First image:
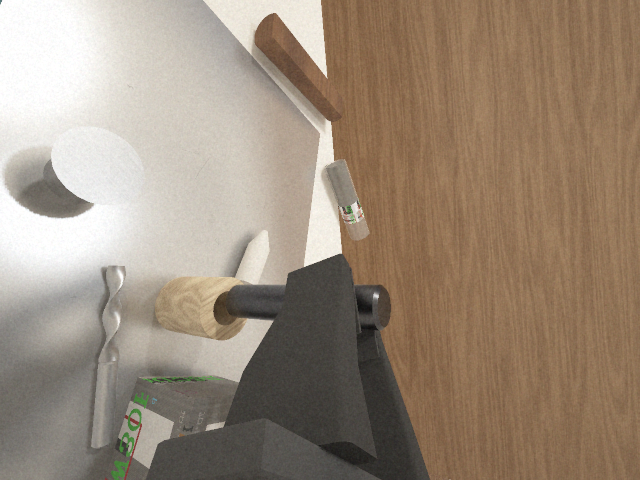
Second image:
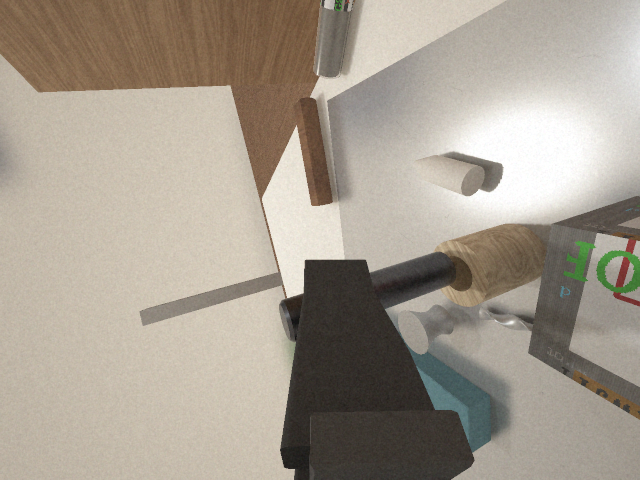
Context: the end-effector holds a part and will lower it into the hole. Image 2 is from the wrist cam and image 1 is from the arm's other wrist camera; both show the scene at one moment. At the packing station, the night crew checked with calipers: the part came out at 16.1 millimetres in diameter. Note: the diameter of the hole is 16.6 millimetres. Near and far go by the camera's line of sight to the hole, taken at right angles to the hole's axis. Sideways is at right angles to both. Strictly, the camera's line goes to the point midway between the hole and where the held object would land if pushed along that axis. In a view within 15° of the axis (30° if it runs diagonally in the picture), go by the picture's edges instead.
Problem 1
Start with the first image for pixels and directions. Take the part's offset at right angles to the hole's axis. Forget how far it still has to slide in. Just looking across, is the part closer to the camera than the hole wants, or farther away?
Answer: farther away

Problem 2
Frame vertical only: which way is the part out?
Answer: Toward the top

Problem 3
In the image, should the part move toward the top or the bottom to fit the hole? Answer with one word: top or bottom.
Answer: bottom
